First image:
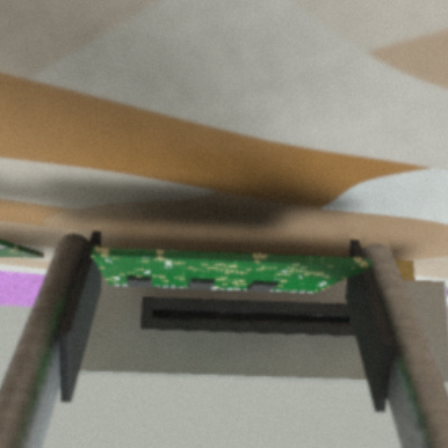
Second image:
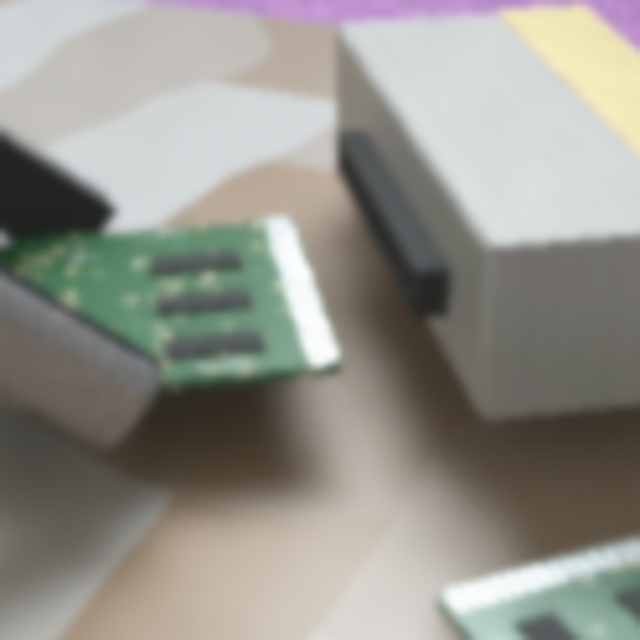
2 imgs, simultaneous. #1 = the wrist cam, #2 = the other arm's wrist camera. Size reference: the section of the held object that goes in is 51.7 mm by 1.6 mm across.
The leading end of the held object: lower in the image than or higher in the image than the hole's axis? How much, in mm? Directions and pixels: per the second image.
10.3 mm lower
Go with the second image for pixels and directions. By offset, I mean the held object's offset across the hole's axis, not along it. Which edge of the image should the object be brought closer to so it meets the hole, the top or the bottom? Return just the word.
top
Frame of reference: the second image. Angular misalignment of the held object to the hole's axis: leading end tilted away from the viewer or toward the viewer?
Toward
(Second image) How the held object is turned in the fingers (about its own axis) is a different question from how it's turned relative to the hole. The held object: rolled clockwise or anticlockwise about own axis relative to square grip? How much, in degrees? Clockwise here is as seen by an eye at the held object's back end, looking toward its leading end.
0°
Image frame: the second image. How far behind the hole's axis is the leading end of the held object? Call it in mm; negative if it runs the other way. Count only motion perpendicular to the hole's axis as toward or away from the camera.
-7.2
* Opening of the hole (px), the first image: (251, 316)
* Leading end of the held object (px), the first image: (212, 285)
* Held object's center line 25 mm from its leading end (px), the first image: (220, 274)
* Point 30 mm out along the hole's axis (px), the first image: (263, 310)
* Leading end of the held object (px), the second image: (313, 289)
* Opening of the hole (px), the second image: (372, 217)
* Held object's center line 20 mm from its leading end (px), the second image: (182, 300)
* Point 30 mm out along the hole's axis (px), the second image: (184, 232)
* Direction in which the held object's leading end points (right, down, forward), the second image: [0.99, -0.08, 0.13]
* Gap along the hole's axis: 11.7 mm
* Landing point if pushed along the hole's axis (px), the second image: (387, 282)
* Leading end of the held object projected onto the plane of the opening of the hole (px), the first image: (211, 289)
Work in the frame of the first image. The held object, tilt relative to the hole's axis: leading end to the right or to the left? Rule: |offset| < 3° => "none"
none
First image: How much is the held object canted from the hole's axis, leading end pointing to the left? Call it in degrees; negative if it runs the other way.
2
